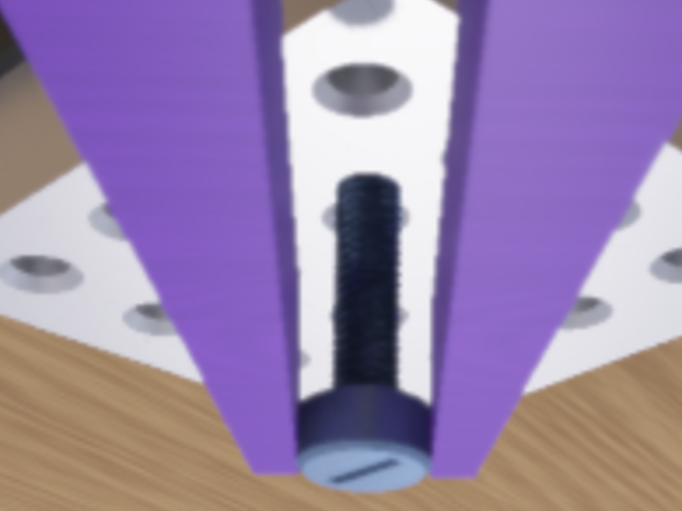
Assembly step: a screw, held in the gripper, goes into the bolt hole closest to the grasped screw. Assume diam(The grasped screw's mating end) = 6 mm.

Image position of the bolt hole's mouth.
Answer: (362, 90)
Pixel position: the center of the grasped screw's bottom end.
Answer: (368, 186)
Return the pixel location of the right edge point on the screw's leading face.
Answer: (402, 187)
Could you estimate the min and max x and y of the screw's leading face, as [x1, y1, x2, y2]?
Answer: [335, 169, 402, 203]
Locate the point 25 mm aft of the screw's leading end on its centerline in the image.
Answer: (364, 463)
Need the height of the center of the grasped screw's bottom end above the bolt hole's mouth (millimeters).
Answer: 10 mm
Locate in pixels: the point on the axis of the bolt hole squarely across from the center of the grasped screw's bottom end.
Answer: (364, 193)
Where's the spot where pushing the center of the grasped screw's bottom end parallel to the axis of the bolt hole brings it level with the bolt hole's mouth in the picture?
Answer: (366, 83)
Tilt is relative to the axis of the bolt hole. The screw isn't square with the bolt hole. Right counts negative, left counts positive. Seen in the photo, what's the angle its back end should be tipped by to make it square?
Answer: -2°
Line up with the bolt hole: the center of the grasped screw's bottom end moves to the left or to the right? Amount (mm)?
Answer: 0 mm
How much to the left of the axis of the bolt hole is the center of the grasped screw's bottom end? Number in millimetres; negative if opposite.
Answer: 0
